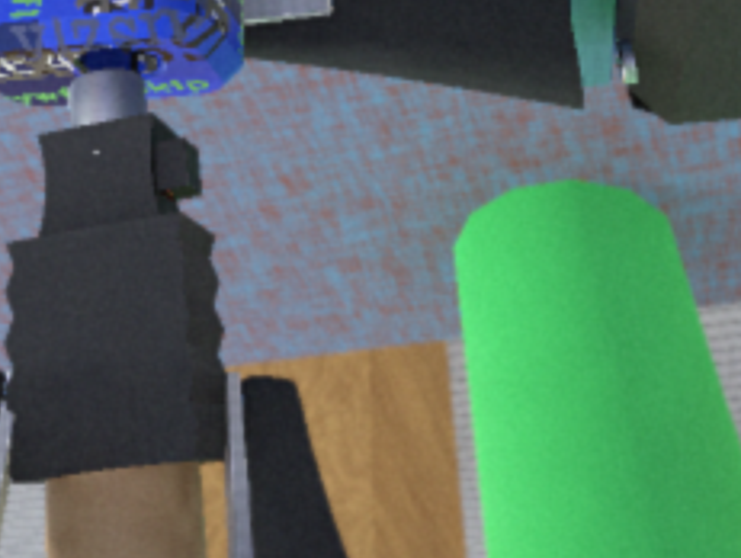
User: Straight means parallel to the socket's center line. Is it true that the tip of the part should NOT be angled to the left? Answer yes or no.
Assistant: yes

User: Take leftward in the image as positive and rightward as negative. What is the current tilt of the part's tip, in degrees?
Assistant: 7°

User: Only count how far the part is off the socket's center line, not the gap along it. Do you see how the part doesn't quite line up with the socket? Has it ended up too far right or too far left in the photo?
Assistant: It's ended up too far left.
